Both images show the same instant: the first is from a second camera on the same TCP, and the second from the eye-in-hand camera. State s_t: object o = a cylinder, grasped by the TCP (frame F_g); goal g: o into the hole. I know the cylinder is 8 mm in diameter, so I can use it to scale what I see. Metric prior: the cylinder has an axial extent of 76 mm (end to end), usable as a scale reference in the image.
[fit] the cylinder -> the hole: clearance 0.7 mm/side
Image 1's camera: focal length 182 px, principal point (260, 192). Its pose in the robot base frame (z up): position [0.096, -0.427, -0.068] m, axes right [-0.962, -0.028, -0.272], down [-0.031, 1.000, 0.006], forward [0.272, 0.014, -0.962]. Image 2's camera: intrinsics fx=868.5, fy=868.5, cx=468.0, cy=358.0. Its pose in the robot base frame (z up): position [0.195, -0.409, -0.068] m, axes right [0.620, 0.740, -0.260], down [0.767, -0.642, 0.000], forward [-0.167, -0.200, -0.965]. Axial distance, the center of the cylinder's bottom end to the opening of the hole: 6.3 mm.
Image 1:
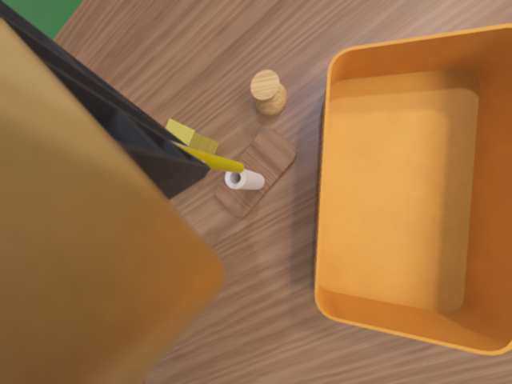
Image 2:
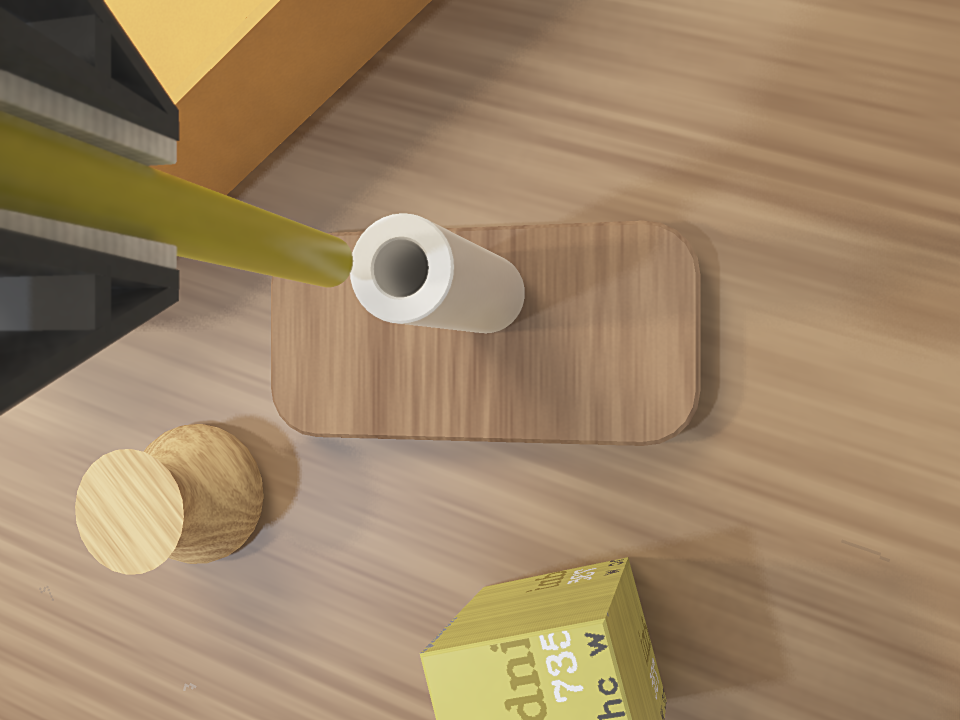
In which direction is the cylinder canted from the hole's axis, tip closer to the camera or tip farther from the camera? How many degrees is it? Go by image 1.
1 degree closer
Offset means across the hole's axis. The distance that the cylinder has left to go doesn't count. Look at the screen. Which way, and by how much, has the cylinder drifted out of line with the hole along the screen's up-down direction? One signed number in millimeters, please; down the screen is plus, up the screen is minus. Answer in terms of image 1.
-7.9 mm
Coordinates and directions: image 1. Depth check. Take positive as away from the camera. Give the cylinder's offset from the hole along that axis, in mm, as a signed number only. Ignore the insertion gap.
-4.7
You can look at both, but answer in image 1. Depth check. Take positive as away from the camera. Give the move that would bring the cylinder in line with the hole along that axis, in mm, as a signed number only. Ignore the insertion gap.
+4.7
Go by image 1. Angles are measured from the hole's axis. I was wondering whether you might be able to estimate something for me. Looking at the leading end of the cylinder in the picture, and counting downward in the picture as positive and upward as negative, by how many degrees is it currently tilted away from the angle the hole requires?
-2°
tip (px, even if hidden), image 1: (239, 168)
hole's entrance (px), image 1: (234, 177)
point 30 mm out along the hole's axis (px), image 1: (215, 174)
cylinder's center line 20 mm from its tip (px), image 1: (226, 165)
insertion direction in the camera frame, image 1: [0.27, -0.01, 0.96]
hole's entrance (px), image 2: (400, 268)
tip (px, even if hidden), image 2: (330, 262)
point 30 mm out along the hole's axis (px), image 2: (320, 244)
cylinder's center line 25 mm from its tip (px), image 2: (257, 240)
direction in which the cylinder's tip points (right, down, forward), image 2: [0.22, 0.00, 0.98]
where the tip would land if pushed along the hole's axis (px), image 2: (346, 266)
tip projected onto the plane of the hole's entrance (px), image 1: (242, 169)
